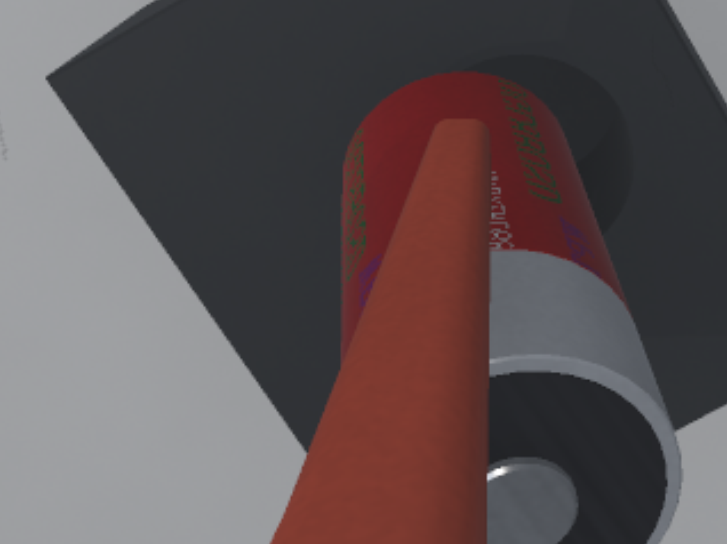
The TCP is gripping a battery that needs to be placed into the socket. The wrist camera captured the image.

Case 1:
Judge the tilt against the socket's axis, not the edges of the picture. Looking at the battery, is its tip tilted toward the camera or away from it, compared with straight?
toward

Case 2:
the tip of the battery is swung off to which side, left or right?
left

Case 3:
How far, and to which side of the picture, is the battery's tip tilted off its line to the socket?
9° to the left

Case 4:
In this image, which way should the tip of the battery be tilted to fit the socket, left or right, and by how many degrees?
Right, 9 degrees

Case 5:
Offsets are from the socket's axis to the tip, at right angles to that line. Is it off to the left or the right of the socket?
left
